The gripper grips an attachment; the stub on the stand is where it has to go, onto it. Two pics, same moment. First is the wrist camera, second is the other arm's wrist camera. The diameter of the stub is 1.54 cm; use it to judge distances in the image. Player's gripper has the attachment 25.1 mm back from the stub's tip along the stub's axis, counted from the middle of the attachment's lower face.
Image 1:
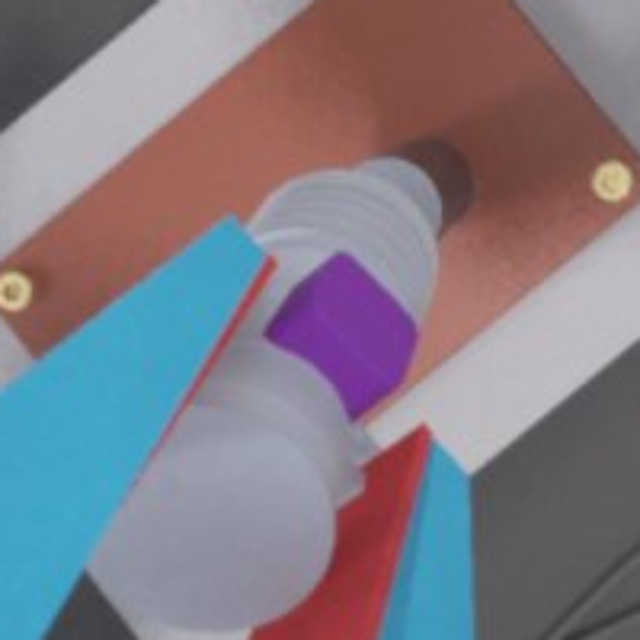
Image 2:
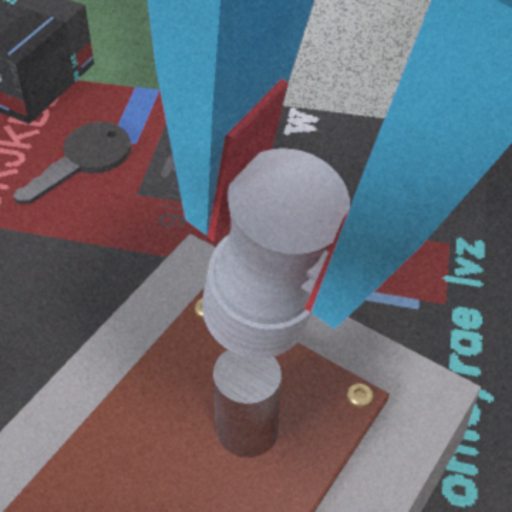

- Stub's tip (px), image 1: [386, 213]
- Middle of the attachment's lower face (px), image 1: [343, 258]
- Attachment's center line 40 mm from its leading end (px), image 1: [222, 484]
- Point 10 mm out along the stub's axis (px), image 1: [366, 226]
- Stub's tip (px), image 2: [247, 373]
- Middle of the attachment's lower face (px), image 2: [255, 308]
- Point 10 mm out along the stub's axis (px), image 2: [247, 348]
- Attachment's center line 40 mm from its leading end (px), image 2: [284, 212]
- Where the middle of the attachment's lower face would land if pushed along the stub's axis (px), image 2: [254, 374]
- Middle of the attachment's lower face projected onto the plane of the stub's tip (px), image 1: [397, 218]

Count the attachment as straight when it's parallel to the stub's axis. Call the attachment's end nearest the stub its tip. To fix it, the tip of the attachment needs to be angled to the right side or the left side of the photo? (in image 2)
It needs to be angled to the right side.

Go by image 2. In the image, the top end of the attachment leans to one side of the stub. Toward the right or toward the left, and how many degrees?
Toward the right, 7°

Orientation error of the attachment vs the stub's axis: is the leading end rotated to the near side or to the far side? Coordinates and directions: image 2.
Far side

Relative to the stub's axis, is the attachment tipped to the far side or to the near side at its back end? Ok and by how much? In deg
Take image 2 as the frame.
Near side, 13 deg

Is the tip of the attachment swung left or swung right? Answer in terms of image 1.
It's swung left.

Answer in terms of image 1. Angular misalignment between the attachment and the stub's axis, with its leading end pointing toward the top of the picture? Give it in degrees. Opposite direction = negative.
14
